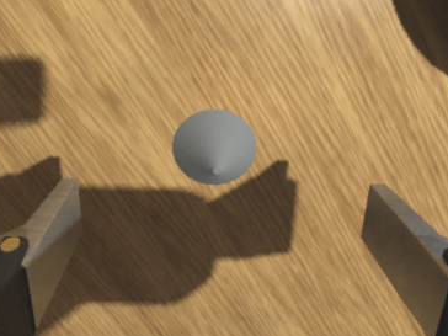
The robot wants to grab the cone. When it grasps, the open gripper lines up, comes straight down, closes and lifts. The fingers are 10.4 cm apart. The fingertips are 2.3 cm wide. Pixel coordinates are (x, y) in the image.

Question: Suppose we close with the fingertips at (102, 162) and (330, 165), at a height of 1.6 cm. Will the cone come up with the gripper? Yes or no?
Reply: No
